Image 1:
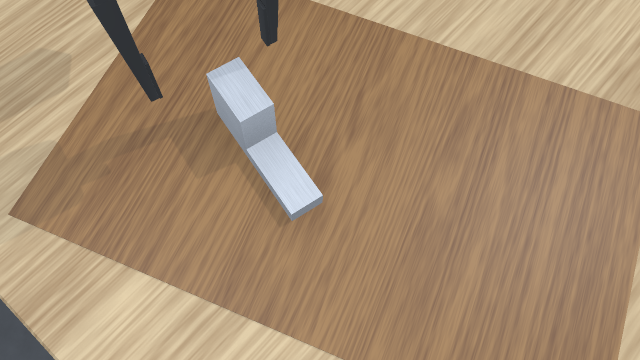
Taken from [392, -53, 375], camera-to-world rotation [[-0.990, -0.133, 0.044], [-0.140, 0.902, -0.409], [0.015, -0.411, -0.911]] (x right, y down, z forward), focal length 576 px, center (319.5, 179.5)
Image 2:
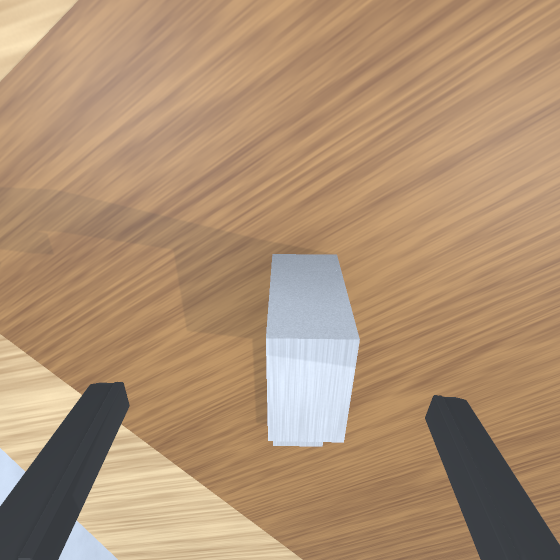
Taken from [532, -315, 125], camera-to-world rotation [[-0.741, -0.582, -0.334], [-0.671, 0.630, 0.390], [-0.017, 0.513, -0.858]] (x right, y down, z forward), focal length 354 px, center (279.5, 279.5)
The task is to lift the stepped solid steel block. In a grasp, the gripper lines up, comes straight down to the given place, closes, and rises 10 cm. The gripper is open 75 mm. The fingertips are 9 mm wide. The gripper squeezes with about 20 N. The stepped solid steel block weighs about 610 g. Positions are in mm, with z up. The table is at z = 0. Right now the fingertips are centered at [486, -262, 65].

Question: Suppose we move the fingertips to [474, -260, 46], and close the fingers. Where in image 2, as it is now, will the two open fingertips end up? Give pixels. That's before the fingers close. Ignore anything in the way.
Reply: [185, 365] and [428, 375]

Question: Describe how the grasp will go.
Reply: It's held firmly, and lifts cleanly.

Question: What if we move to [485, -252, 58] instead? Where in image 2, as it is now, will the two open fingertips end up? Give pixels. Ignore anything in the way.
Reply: [122, 392] and [394, 403]

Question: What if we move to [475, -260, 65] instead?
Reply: [159, 416] and [446, 428]

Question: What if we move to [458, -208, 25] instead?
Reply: [157, 413] and [331, 420]

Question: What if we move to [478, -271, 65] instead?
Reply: [175, 387] and [480, 400]

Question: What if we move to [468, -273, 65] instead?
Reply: [213, 403] and [508, 416]

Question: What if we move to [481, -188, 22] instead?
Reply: [90, 406] and [261, 413]

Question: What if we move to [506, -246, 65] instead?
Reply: [22, 385] and [326, 397]
